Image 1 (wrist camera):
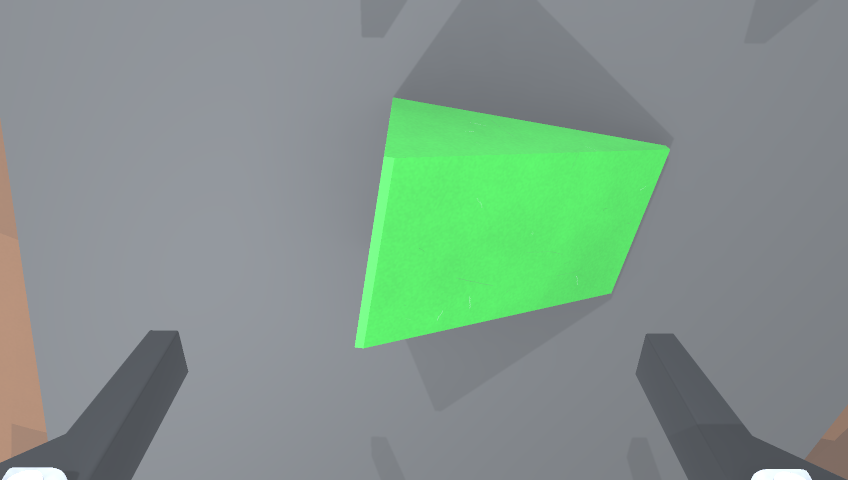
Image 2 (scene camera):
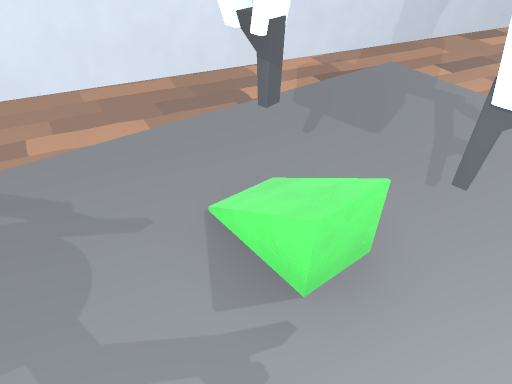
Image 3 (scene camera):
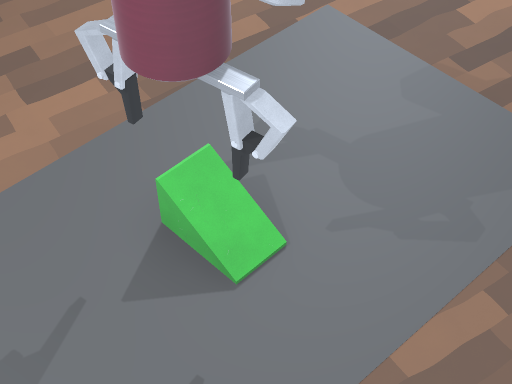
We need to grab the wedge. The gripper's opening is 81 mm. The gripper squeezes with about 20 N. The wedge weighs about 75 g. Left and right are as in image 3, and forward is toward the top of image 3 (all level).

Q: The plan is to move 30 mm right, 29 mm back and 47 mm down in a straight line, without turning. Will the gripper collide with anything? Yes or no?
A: Yes
